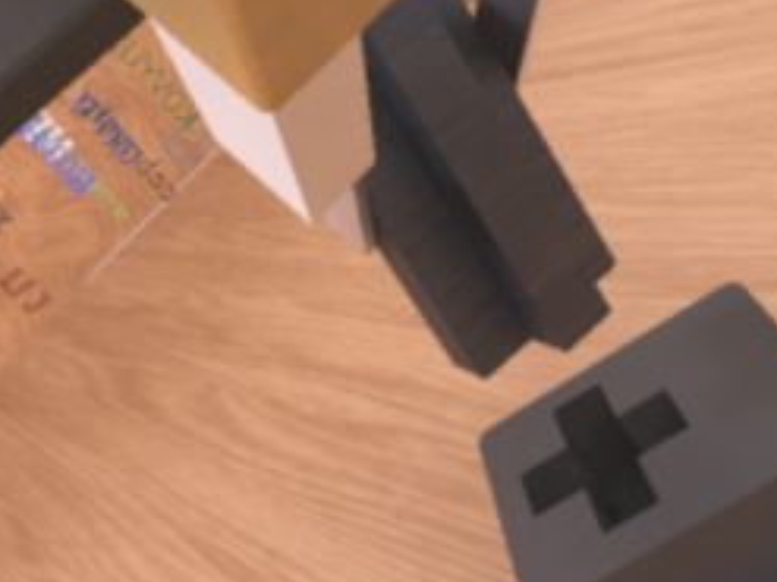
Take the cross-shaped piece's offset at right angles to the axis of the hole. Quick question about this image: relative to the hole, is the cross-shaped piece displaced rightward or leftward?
It's displaced rightward.
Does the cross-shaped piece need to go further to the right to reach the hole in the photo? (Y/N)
N
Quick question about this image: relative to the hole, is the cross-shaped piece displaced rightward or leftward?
It's displaced rightward.
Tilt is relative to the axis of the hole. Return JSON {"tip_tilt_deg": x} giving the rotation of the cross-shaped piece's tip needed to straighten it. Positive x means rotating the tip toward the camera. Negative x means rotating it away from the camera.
{"tip_tilt_deg": -9.2}
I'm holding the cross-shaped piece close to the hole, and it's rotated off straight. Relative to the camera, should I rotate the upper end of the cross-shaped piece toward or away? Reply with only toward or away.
toward
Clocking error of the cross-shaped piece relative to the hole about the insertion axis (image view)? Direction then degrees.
CCW 25.6 deg
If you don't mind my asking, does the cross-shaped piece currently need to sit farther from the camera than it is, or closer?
closer
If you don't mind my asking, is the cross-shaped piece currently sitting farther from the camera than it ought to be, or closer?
farther
